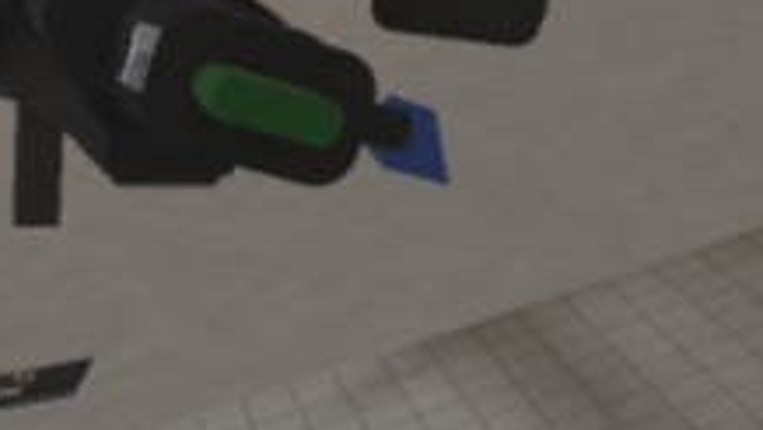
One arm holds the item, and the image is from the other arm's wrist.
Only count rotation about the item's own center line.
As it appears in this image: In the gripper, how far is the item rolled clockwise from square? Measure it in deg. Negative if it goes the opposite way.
+14.6
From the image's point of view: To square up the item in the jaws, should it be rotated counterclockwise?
Yes
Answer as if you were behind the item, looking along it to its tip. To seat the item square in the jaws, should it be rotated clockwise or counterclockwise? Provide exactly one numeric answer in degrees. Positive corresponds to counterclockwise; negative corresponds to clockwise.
-14.6
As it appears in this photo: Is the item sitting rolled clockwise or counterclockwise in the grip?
Clockwise
